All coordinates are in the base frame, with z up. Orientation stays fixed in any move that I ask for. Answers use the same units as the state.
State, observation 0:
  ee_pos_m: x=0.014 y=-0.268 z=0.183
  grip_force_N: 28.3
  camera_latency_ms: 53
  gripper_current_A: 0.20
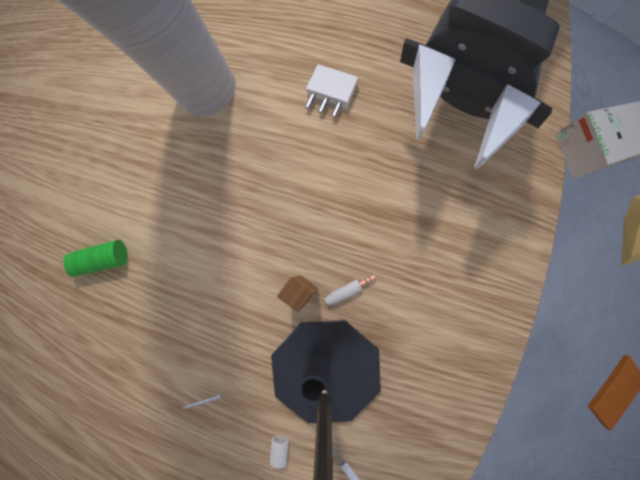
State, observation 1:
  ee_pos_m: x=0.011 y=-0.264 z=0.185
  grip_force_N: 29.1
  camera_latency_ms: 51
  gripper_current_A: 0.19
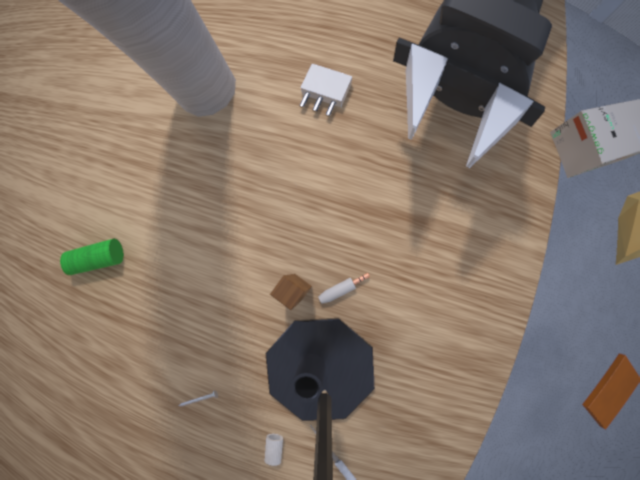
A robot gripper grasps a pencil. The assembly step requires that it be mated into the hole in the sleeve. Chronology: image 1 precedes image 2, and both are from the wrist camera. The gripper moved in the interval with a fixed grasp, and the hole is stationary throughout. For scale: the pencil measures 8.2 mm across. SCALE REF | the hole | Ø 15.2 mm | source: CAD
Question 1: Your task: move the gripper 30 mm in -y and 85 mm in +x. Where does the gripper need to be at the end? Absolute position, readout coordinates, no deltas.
x=0.096 y=-0.294 z=0.185
